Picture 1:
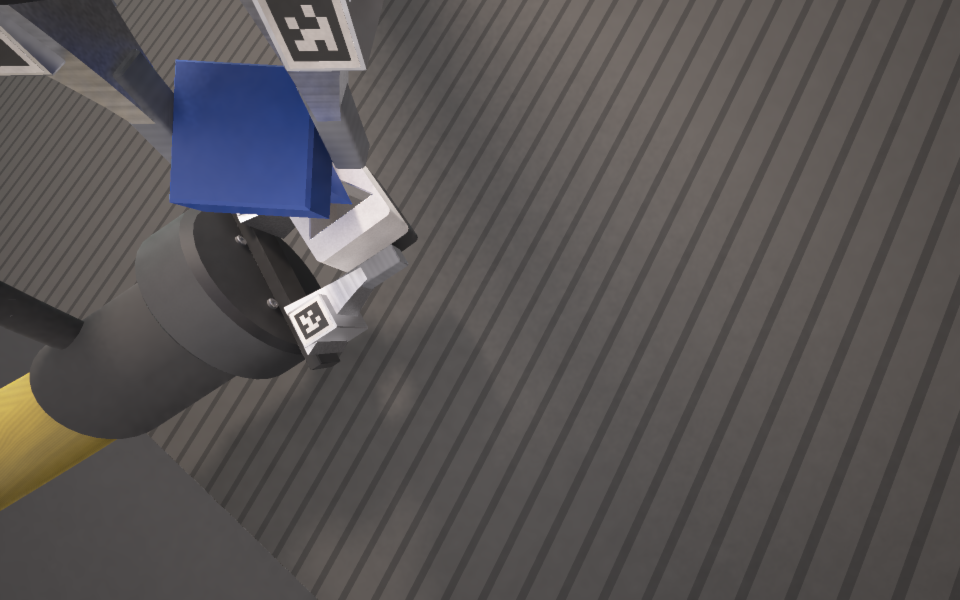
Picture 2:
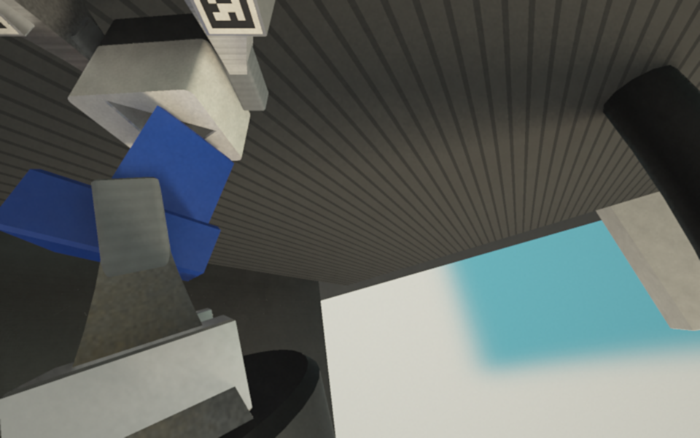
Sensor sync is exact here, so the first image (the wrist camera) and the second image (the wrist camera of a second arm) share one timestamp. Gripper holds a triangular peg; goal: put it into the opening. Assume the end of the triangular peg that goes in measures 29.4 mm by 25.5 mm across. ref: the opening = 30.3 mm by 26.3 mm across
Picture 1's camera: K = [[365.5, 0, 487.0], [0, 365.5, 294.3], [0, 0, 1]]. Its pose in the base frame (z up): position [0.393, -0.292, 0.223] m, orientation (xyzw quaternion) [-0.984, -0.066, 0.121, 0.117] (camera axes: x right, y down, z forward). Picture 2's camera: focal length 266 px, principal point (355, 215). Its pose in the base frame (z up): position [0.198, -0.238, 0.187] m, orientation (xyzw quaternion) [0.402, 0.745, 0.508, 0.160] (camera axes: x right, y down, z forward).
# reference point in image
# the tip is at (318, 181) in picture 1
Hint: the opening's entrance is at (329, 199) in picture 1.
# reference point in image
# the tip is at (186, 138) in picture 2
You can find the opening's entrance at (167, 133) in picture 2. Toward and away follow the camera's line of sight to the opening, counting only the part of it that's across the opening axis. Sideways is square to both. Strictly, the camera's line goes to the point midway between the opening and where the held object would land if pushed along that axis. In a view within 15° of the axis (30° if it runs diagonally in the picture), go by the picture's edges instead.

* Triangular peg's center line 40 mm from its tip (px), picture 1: (253, 141)
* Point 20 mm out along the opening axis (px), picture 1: (299, 177)
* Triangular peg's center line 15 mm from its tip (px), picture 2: (168, 174)
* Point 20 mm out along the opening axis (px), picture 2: (150, 181)
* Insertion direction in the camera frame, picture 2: [0.00, -0.91, 0.41]
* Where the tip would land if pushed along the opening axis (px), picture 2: (188, 133)
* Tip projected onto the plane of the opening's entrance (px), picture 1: (321, 184)
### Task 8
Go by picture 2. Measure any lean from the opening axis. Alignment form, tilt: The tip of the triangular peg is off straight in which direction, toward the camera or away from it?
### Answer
The tip is off straight by 7° toward the camera.
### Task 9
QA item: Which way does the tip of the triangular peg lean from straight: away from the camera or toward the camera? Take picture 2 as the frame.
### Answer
The tip leans 7° toward the camera.
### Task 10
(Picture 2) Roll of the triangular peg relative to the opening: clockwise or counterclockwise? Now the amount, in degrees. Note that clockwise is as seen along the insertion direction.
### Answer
Clockwise, 39°
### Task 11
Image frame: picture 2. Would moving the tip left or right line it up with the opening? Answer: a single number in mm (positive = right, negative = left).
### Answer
-5.9
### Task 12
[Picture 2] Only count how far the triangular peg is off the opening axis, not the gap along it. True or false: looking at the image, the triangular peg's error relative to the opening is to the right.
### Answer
True
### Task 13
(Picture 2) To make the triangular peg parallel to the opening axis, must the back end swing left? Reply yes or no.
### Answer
No
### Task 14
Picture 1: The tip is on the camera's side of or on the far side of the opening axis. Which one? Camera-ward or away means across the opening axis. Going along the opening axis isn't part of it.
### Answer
Far side
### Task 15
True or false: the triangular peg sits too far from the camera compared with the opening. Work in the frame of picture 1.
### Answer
True
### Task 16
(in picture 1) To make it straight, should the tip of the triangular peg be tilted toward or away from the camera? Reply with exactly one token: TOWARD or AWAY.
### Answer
TOWARD
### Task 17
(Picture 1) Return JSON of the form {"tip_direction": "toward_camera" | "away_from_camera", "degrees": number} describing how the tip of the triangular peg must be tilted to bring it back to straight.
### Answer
{"tip_direction": "toward_camera", "degrees": 10}
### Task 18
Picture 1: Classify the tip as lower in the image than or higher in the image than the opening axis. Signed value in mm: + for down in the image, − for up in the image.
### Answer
-2.9
